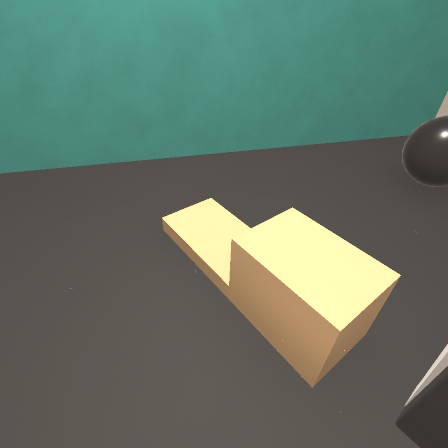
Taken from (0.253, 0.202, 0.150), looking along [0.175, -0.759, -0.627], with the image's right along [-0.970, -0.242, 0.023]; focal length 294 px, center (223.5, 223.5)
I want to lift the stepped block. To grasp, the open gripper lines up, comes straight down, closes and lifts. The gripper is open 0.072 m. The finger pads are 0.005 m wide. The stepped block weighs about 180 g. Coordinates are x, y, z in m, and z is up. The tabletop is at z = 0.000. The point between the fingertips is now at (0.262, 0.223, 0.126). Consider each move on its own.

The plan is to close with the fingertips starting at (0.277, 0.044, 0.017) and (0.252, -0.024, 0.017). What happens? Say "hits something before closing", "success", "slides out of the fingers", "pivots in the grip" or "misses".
misses

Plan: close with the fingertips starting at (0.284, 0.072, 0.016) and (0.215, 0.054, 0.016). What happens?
It slips out as the fingers close.

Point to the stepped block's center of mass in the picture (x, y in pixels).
(277, 274)

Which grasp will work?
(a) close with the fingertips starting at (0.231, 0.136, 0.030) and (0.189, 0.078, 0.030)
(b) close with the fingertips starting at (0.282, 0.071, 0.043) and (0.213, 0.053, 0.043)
(a)

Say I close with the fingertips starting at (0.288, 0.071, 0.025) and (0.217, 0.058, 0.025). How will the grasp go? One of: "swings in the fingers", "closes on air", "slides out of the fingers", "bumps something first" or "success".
slides out of the fingers

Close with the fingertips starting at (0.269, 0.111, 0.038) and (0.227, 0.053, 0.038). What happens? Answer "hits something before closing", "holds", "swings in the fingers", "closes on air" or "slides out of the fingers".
holds

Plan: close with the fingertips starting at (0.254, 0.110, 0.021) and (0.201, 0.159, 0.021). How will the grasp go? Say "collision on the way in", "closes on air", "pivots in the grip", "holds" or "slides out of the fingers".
collision on the way in

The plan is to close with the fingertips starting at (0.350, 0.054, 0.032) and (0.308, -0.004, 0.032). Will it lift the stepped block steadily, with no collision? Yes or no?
No

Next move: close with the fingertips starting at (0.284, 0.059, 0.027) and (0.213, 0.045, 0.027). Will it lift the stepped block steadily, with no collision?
No.
